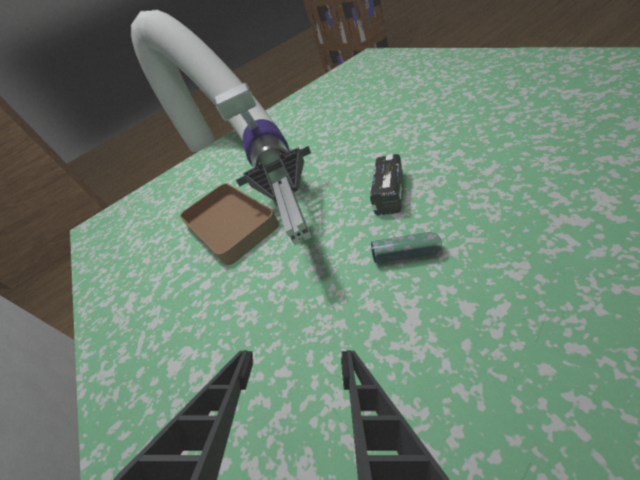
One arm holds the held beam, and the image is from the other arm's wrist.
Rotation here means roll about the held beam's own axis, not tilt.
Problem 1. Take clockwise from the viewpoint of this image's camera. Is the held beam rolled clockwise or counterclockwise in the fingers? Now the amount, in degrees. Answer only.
Counterclockwise, 4 degrees

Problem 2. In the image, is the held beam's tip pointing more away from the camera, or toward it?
Toward
